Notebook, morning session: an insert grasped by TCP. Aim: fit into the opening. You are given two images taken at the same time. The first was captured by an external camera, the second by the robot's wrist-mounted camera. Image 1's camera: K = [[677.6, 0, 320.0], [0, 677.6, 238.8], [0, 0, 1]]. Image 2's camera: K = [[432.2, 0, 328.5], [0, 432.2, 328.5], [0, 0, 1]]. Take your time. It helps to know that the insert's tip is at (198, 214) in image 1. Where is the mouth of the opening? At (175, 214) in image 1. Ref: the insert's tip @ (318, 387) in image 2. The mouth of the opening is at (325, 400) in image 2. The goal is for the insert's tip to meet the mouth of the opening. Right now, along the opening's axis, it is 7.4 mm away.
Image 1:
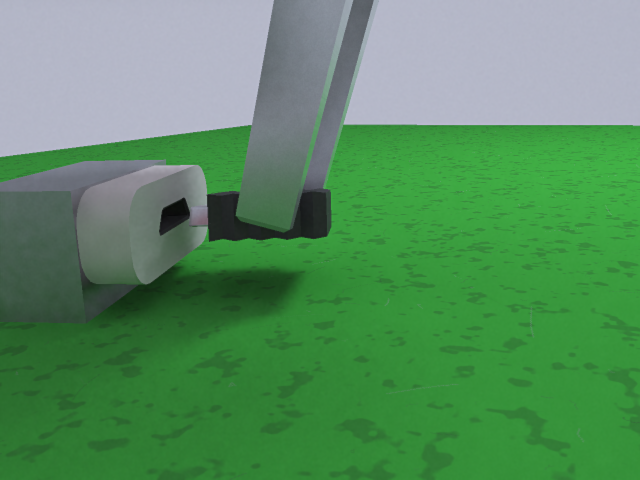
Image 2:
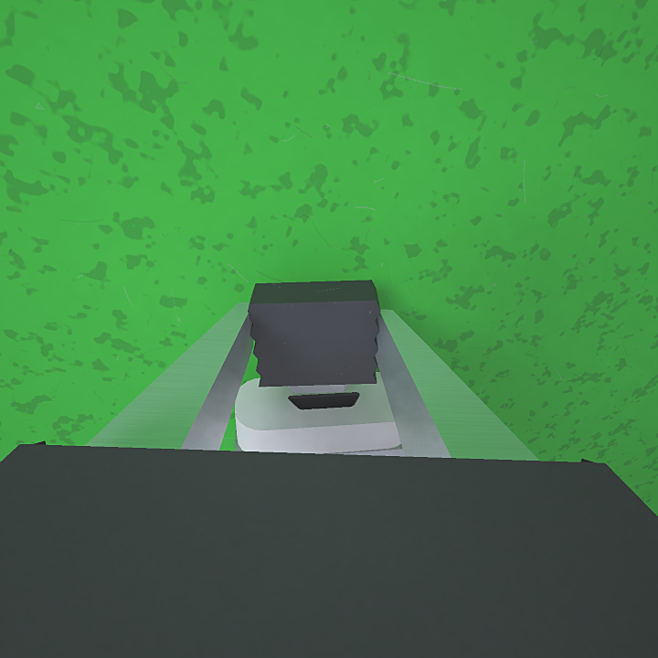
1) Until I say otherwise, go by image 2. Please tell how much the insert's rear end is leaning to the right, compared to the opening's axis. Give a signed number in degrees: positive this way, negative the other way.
-5
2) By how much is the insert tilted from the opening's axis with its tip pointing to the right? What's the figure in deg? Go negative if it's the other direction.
5
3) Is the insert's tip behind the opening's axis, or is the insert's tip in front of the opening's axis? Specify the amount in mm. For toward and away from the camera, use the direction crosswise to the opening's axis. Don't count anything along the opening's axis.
0 mm
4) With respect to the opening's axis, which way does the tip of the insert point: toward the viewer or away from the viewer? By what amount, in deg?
away, 1°
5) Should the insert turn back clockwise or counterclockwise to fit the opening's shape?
counterclockwise
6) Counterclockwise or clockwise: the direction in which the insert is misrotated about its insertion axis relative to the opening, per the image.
clockwise
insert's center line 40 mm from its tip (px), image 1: (309, 211)
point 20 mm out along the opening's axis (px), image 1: (229, 214)
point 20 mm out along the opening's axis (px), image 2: (328, 365)
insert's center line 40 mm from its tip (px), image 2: (314, 307)
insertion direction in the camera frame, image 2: [-0.07, 0.82, 0.57]
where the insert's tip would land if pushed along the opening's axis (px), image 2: (317, 400)
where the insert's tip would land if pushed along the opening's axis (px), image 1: (178, 214)
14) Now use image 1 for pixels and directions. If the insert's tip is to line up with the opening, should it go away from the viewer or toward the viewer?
toward
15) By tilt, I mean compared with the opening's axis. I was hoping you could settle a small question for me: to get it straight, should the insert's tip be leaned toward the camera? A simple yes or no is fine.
No
